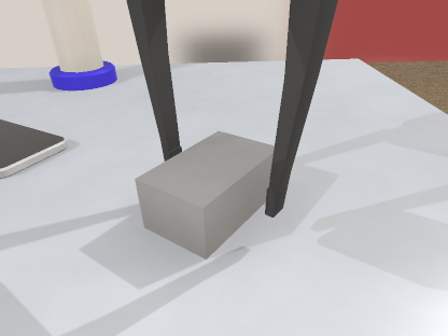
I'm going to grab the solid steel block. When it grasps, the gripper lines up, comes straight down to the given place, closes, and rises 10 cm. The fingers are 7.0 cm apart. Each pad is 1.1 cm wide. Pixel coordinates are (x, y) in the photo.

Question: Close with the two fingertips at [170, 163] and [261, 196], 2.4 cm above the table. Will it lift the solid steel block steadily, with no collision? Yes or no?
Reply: Yes
